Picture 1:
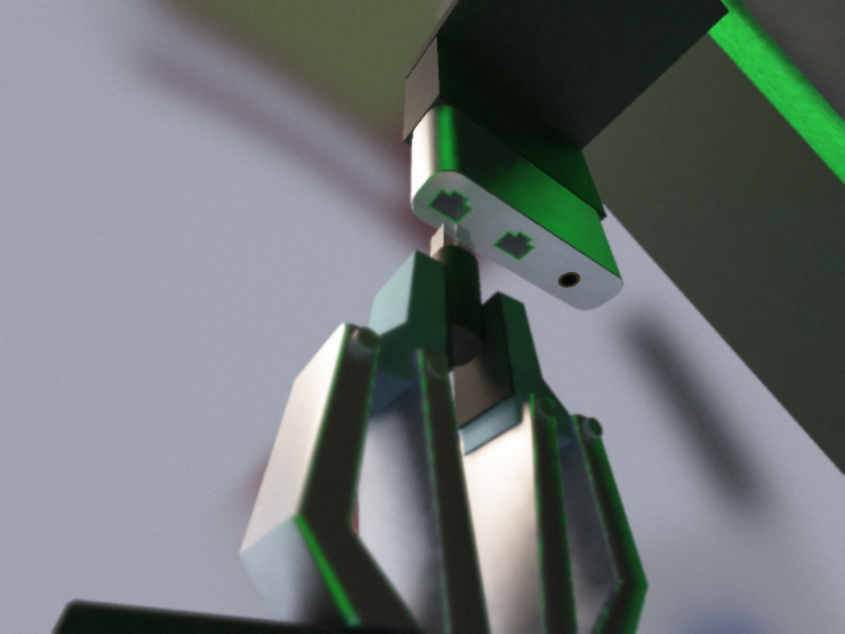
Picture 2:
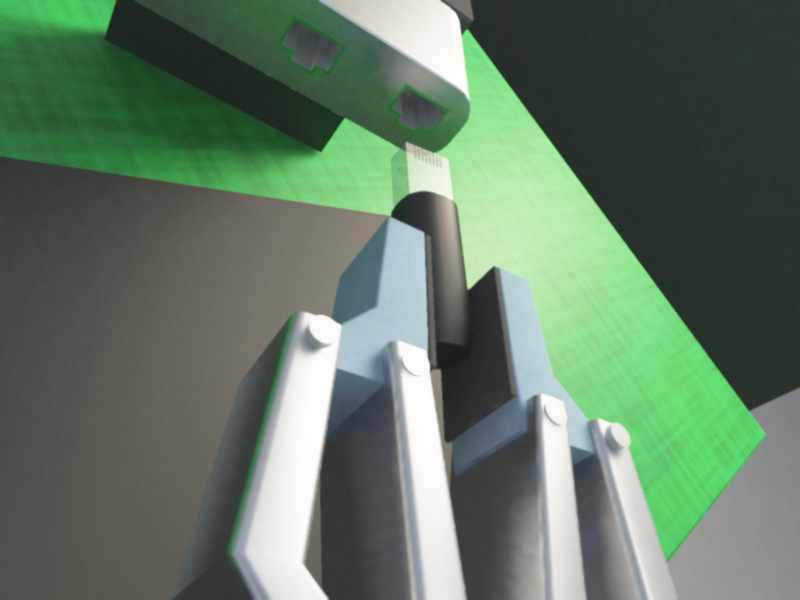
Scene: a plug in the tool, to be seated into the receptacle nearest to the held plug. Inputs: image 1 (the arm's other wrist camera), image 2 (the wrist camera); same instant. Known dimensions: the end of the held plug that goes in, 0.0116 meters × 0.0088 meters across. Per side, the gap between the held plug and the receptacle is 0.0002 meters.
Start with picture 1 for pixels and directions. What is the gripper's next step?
Swing the plug's rear end 11° away from the viewer, pivoting on its tip. Twist it 2° clockwise, as seen from its rear end. Move the plug 1.1 mm away from the viewer. Then push it straight in.
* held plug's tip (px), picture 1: [452, 240]
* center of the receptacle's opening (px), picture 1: [449, 206]
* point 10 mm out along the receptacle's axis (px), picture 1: [450, 225]
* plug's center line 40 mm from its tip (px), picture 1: [453, 319]
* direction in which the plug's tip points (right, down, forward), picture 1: [0.05, -0.62, 0.79]
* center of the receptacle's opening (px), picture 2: [418, 109]
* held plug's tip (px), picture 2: [419, 158]
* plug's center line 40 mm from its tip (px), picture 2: [433, 310]
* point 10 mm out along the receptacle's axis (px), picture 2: [419, 133]
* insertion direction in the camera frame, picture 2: [0.00, -0.76, 0.65]
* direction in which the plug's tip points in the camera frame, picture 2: [-0.05, -0.87, 0.49]
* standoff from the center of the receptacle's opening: 18.4 mm
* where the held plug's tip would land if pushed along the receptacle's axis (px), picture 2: [417, 113]
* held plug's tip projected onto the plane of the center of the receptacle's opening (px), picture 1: [450, 204]
